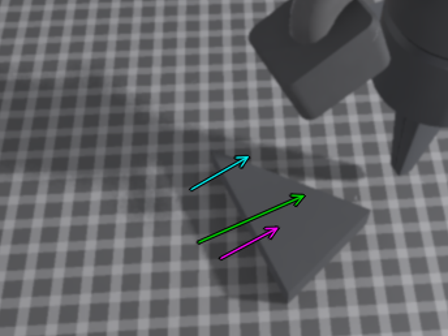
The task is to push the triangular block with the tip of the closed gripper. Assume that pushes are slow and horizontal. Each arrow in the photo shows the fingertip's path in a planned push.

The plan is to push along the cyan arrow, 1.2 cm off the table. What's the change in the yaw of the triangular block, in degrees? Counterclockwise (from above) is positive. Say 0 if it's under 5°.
-22
